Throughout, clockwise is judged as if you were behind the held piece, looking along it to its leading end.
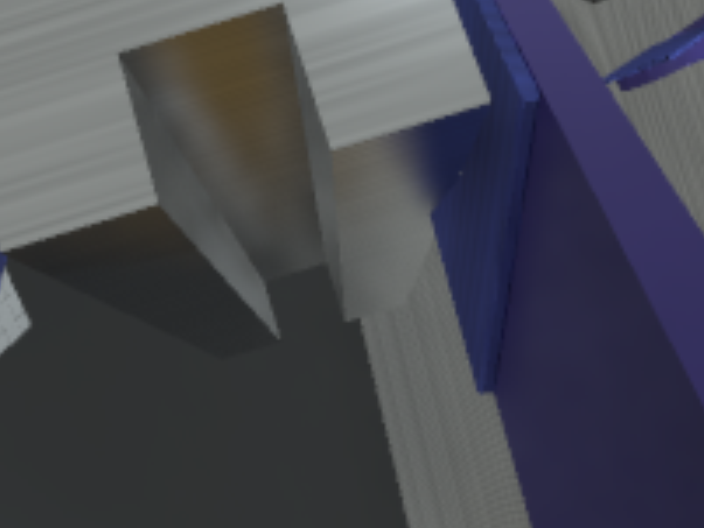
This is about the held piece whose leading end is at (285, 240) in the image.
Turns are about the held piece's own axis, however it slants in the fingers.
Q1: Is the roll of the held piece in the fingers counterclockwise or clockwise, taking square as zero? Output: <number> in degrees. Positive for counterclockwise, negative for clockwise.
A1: 16

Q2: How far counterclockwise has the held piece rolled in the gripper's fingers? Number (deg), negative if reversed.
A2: 16
